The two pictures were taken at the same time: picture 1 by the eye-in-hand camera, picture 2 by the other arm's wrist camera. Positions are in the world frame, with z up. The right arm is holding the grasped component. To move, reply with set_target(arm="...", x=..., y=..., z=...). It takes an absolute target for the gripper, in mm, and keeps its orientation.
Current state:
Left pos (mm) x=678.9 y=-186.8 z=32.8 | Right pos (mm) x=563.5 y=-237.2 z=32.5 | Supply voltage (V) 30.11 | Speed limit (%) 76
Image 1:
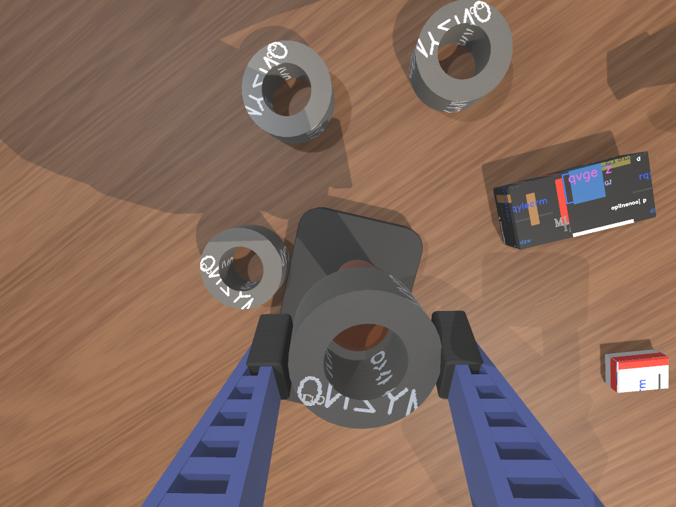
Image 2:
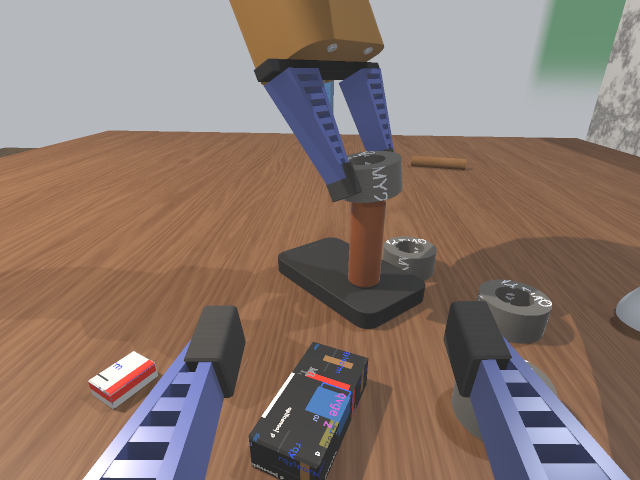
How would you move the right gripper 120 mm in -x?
set_target(arm="right", x=443.5, y=-237.2, z=32.5)
